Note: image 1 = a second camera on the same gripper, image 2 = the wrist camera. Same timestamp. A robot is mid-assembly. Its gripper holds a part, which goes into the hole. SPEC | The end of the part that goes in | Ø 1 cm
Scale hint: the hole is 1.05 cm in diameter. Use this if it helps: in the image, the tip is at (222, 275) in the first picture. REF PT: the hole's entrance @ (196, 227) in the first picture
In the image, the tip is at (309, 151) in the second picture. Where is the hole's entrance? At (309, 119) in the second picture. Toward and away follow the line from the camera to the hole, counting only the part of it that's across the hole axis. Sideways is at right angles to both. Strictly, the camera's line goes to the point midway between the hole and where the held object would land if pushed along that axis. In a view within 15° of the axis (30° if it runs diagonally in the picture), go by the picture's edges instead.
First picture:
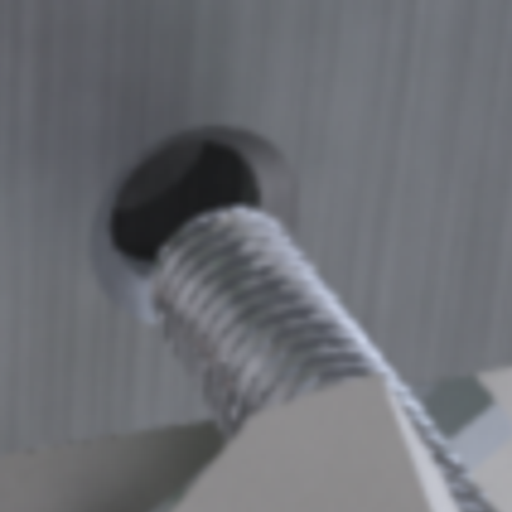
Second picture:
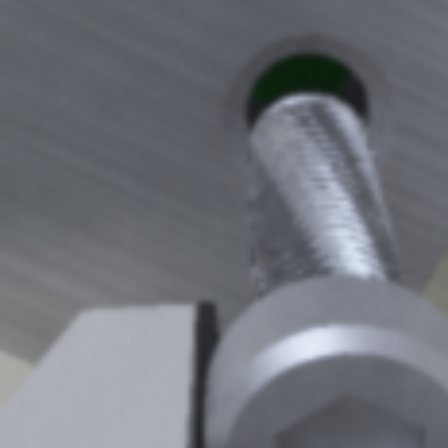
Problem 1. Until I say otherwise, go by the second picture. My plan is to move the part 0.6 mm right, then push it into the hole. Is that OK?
Yes. It's already straight, so go ahead.
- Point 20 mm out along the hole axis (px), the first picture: (325, 398)
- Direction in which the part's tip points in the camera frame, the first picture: [-0.33, -0.42, 0.85]
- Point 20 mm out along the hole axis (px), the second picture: (330, 205)
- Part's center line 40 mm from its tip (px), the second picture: (342, 402)
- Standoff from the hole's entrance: 6.3 mm
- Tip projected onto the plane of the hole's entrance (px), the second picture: (303, 126)
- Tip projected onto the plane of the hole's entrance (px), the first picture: (185, 226)
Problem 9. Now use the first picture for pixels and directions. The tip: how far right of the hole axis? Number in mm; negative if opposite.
-0.5
